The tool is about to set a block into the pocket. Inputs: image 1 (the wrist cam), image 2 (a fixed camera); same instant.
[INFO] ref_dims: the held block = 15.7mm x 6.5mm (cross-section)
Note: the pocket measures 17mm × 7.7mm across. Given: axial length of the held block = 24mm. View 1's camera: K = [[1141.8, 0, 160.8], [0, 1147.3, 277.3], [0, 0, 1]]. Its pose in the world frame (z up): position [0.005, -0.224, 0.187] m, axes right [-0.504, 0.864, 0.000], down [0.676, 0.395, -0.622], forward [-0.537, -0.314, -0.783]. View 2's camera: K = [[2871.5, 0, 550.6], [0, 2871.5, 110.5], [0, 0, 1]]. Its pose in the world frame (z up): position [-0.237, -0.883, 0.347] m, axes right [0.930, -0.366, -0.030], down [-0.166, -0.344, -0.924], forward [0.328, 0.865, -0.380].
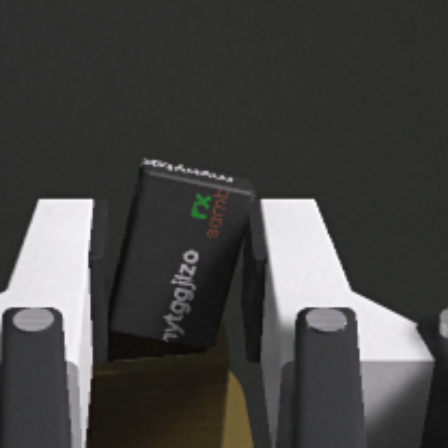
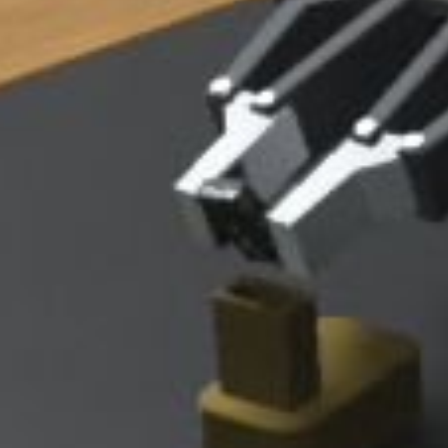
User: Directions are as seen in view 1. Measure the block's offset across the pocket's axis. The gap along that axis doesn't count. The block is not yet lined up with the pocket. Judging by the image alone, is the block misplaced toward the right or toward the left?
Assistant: Toward the right

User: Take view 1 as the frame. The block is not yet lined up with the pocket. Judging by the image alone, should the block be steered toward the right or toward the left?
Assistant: Toward the left

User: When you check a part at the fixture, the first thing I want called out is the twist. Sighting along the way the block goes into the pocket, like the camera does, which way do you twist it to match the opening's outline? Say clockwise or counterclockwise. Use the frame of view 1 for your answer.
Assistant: counterclockwise

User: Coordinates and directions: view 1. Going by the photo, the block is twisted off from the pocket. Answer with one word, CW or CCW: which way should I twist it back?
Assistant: CCW

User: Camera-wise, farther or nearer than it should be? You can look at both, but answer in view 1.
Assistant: Nearer

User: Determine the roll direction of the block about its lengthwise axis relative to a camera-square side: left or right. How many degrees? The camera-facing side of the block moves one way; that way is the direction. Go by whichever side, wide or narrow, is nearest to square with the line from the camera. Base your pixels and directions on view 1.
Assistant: 9° right

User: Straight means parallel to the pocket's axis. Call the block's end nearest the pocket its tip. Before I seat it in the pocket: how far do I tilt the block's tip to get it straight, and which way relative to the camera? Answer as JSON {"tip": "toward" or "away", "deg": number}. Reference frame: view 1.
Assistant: {"tip": "away", "deg": 30}

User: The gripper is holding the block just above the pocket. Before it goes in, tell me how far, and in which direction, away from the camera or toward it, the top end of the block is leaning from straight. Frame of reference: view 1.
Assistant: 30 degrees, away from the camera

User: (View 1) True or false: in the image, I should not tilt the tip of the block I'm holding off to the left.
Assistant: True

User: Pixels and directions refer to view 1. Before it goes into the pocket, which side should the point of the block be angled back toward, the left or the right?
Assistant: It should be angled back toward the right.
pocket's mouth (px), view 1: (152, 332)
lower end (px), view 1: (158, 332)
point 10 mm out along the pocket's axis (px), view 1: (152, 292)
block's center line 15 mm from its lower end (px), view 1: (183, 234)
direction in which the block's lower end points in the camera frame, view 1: [-0.23, 0.91, 0.35]
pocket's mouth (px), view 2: (263, 293)
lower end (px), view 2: (274, 253)
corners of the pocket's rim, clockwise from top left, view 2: (225, 292), (245, 279), (301, 294), (281, 307)
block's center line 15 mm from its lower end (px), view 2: (239, 212)
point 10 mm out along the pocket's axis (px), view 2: (260, 255)
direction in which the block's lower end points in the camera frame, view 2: [0.51, 0.67, 0.54]
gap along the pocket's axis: 8 mm
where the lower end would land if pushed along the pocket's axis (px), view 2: (276, 283)
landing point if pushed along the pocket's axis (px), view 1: (159, 364)

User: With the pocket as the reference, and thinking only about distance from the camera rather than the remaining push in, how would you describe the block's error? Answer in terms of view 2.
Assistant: Further from the camera than the target

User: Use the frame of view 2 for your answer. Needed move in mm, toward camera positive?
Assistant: 5 mm

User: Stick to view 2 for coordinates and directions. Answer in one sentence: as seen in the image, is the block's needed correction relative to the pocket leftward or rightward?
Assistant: Its needed correction is leftward.

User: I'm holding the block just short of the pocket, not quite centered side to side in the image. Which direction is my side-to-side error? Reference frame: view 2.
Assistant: Rightward.
